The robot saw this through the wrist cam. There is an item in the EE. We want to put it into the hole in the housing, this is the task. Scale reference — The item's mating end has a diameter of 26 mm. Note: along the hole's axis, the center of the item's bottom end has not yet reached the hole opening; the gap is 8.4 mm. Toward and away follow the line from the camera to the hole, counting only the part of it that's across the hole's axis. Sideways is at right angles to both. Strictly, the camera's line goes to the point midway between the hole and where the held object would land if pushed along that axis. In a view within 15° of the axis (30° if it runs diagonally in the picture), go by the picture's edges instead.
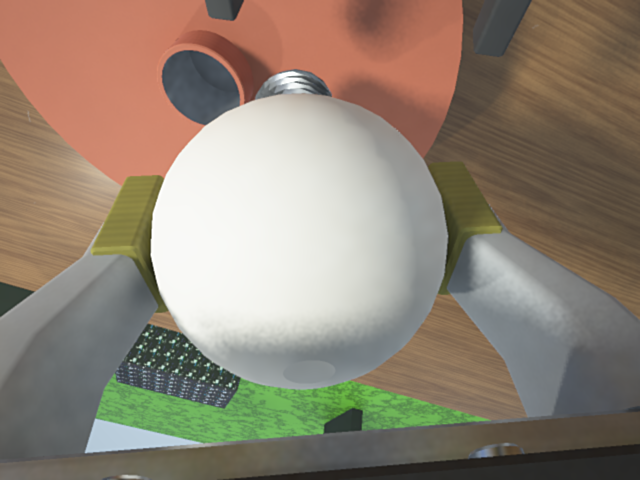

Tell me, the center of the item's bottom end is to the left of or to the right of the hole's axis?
right
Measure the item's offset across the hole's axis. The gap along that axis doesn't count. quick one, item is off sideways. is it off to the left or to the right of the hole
to the right
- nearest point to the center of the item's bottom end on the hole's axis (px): (192, 103)
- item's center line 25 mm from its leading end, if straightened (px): (278, 155)
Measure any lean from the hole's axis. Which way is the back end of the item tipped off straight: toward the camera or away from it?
The back end is tipped toward the camera.
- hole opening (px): (201, 91)
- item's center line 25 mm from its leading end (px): (297, 151)
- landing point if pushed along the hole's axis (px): (299, 95)
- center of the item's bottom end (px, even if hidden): (294, 108)
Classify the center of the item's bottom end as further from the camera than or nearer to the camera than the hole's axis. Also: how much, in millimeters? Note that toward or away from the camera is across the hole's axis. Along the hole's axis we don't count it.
nearer, 19 mm
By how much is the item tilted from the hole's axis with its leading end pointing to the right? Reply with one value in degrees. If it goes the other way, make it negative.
-8
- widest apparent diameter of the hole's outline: 88 px
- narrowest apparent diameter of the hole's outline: 64 px
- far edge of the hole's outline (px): (189, 119)
